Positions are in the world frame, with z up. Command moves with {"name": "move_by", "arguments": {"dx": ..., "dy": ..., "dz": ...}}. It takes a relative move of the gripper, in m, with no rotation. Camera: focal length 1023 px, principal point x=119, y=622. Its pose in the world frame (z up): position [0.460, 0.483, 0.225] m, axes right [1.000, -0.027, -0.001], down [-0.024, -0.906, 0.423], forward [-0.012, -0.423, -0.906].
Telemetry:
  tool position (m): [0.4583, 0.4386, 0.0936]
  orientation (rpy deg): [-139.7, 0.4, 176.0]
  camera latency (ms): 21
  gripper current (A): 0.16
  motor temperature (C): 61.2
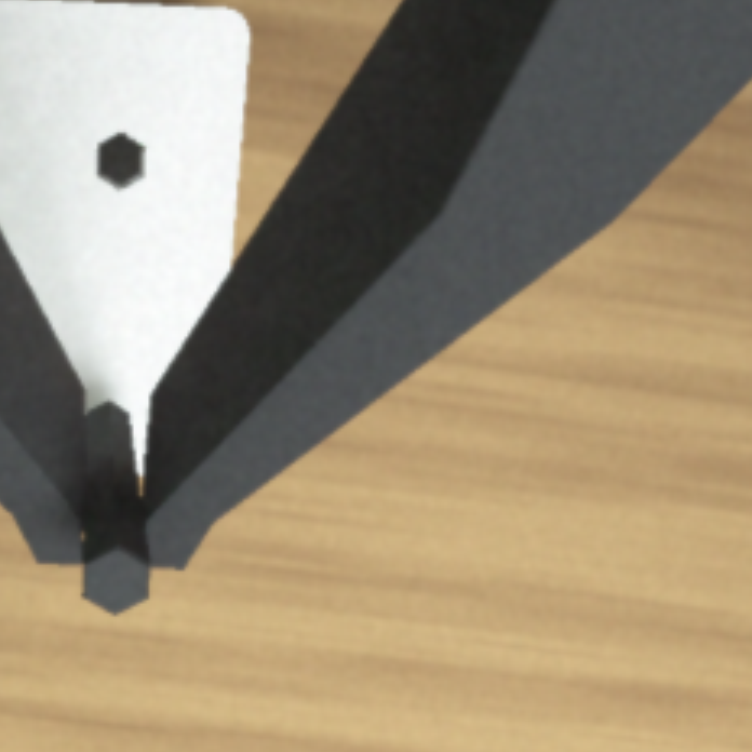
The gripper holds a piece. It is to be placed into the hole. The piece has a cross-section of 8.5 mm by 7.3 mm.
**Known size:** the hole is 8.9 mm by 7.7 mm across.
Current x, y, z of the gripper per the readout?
[0.4583, 0.4386, 0.0936]
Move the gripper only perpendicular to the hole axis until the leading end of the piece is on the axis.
{"name": "move_by", "arguments": {"dx": 0.0031, "dy": 0.0412, "dz": 0.0000}}
